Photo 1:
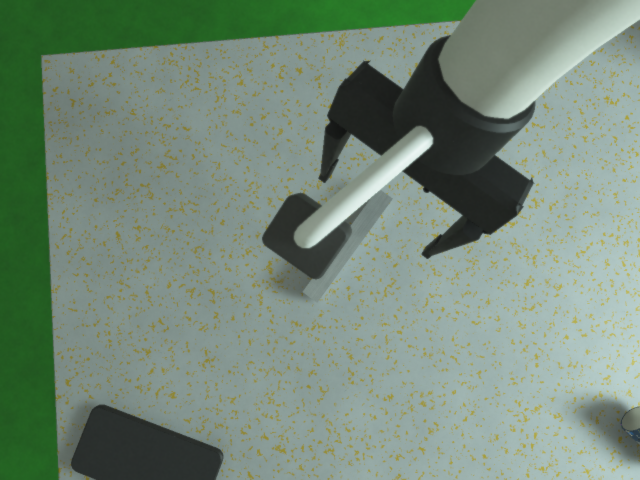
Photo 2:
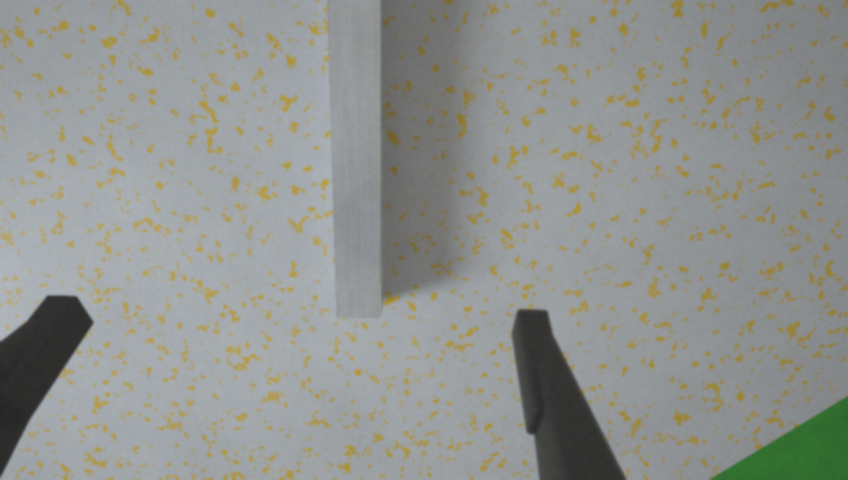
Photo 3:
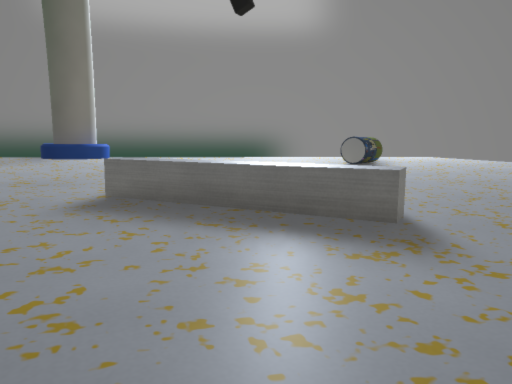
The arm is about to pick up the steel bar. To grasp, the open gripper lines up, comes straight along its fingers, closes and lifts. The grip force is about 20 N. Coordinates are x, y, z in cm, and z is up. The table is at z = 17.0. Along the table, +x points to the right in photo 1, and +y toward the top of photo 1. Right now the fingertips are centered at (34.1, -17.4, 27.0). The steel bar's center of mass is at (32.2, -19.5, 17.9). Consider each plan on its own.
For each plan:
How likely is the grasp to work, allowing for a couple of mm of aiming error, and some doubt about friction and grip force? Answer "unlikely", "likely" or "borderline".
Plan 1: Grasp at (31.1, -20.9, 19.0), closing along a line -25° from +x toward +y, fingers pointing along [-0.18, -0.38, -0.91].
borderline
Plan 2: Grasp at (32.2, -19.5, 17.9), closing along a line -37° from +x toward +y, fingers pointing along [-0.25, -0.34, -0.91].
likely
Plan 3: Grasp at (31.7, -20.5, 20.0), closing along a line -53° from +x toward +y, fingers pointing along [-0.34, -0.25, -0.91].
unlikely
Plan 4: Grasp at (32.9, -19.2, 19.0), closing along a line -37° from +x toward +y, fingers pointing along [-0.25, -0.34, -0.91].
unlikely
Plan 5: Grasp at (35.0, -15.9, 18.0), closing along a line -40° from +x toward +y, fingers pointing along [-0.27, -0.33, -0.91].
likely
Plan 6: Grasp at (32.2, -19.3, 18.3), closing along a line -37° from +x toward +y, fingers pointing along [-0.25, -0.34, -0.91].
likely
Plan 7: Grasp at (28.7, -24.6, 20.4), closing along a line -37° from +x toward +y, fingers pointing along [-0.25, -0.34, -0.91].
unlikely
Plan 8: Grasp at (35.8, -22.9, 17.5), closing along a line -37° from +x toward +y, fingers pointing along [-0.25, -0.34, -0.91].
unlikely
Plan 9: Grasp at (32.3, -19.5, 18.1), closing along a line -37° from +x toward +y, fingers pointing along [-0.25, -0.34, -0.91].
likely
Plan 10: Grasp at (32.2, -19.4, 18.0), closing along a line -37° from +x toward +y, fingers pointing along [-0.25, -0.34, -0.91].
likely
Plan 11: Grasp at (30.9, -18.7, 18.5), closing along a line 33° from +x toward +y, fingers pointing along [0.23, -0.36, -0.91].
unlikely
